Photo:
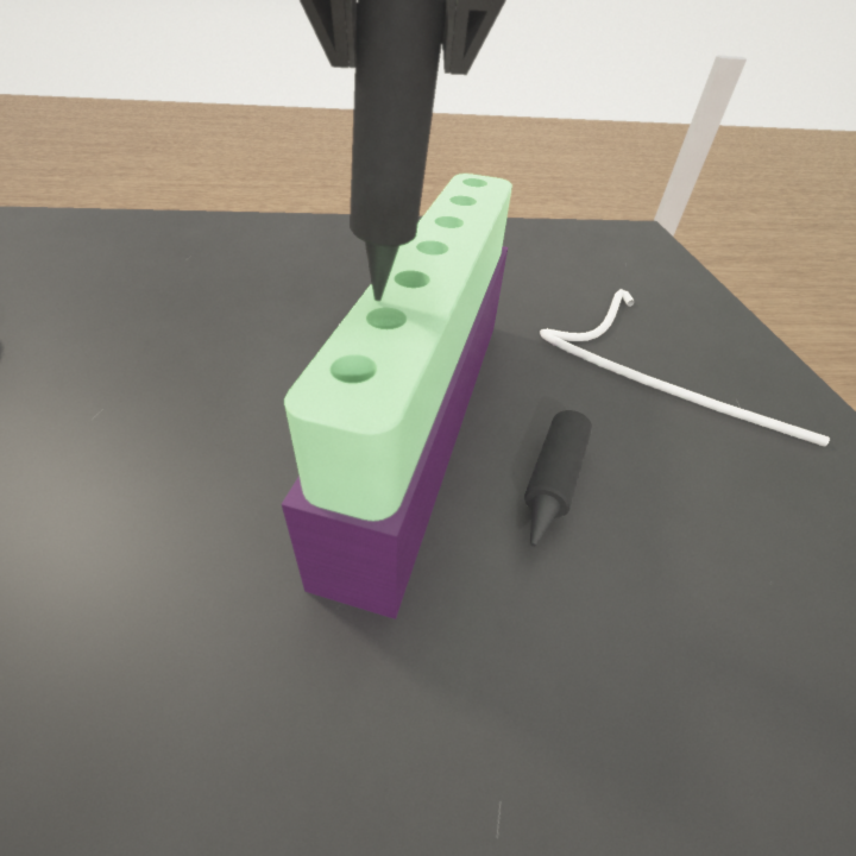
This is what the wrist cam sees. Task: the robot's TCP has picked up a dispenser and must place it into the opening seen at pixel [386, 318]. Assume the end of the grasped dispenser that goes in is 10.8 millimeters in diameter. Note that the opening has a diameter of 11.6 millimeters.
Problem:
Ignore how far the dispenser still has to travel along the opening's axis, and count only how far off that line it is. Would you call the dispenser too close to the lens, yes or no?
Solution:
No

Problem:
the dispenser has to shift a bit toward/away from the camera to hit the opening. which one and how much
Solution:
toward, 9 mm

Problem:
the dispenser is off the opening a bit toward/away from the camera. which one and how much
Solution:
away, 9 mm

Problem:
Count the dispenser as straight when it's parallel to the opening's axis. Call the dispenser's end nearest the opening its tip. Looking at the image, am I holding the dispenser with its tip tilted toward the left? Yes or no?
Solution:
Yes

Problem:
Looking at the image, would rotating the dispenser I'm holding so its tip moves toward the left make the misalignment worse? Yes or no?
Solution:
Yes

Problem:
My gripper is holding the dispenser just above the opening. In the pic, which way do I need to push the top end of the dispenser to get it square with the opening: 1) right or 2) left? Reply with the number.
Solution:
2

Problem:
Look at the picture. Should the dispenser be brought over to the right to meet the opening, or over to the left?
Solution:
right

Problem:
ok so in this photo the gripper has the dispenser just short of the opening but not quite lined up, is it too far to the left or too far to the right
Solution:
too far to the left

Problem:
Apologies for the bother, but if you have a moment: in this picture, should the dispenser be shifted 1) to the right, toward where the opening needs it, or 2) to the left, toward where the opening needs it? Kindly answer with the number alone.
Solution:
1
